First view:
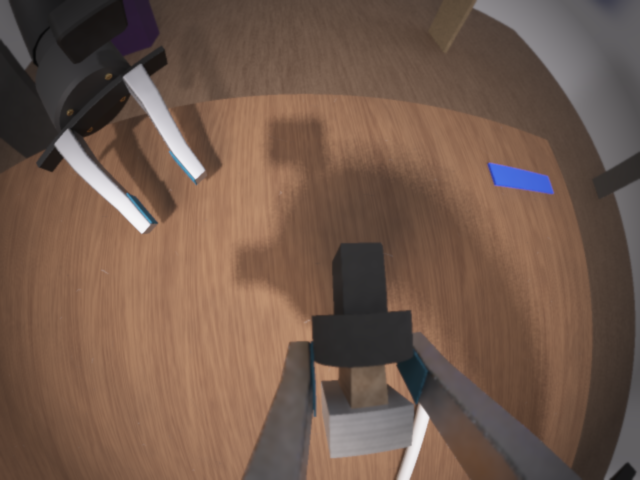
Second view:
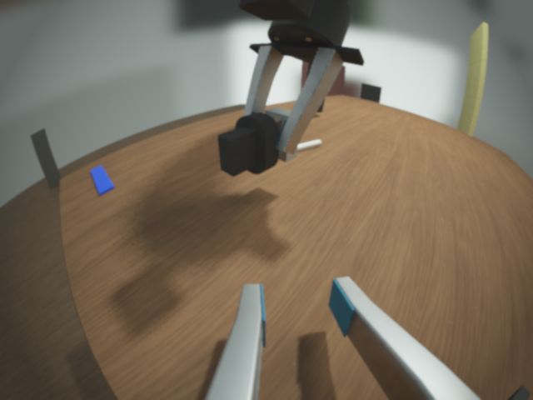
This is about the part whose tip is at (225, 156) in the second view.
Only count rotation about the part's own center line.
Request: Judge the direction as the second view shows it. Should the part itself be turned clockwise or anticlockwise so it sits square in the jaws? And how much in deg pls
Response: 0°
